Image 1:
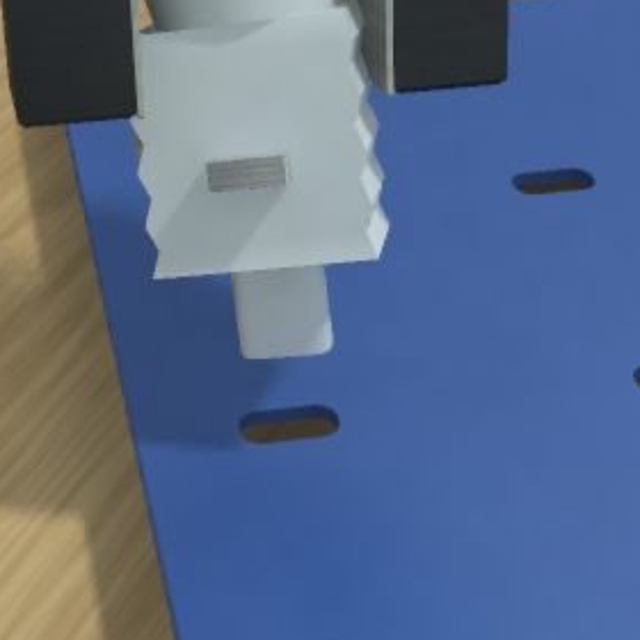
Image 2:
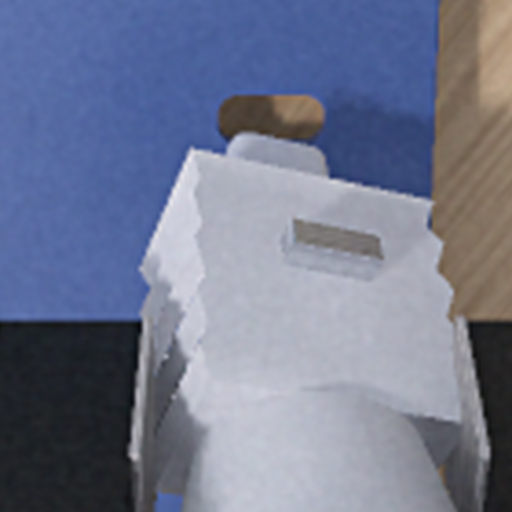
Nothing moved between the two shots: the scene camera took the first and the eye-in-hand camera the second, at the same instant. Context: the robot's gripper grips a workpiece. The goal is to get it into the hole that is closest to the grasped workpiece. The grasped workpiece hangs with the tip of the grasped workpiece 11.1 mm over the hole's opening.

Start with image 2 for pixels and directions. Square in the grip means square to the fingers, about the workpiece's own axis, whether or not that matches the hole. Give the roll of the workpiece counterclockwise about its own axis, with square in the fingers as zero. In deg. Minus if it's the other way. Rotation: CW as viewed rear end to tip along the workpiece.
-19.4
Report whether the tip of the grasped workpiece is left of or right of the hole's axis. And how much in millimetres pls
right, 0.4 mm
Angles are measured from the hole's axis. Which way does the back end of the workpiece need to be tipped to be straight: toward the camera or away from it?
The back end needs to be tipped toward the camera.
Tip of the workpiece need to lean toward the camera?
No
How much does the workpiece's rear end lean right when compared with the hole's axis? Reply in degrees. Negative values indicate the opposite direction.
2.6
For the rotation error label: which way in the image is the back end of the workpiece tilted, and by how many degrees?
Right, 2.6°
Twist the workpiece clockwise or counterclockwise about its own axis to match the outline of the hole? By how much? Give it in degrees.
counterclockwise, 18.8 deg
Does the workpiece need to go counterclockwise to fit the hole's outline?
Yes
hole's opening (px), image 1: (289, 424)
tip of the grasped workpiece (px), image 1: (287, 351)
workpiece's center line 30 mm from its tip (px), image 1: (255, 98)
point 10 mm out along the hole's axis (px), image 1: (290, 359)
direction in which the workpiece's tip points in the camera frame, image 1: [0.14, 0.95, 0.27]
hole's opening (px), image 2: (270, 120)
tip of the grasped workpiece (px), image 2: (275, 154)
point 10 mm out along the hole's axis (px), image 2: (271, 150)
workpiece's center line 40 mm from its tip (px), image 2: (310, 464)
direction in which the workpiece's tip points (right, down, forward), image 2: [-0.07, -0.64, 0.76]
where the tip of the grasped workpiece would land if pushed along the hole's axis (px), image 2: (273, 121)
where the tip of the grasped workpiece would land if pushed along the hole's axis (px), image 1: (285, 423)
